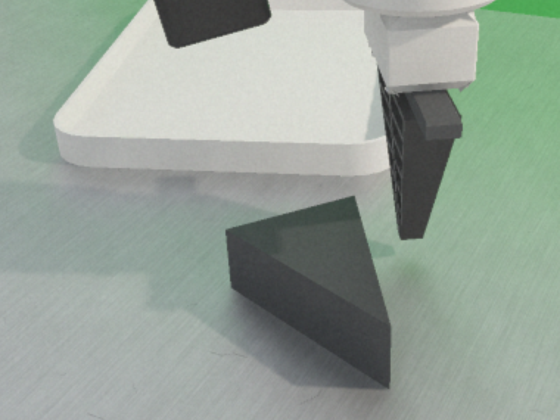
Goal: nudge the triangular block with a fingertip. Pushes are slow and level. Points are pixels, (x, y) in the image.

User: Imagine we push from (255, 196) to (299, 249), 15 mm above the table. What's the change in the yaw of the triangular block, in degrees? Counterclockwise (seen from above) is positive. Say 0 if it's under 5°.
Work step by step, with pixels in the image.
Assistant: In the image, it goes mostly down.
The center of mass is at (321, 276).
The push's line passes through the center of mass.
Pushing down, through the center of mass, slides it with almost no turn.
Answer: 0
